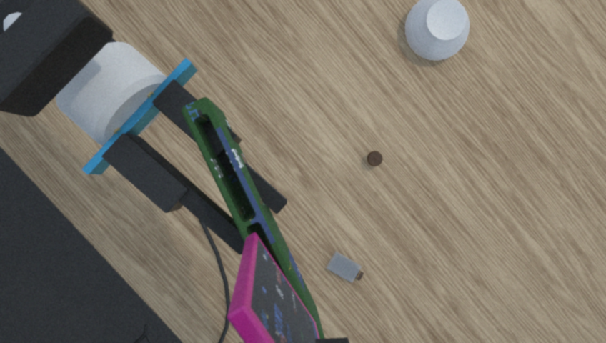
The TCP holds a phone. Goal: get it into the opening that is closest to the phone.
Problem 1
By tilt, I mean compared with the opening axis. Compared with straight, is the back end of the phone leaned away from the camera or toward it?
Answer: Away from the camera
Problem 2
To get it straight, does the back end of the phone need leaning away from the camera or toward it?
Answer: Toward the camera
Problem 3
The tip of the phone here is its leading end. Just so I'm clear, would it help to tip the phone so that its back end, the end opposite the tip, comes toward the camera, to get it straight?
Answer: Yes
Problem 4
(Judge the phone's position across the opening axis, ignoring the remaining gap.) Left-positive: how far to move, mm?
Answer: 3.0 mm
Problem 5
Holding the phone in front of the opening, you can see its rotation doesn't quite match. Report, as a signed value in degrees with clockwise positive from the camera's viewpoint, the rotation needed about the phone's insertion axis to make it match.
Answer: +7 degrees
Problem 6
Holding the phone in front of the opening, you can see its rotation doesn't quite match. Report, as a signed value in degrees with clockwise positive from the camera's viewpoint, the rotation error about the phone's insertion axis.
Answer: -7 degrees
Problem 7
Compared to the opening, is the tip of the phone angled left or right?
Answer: Left.
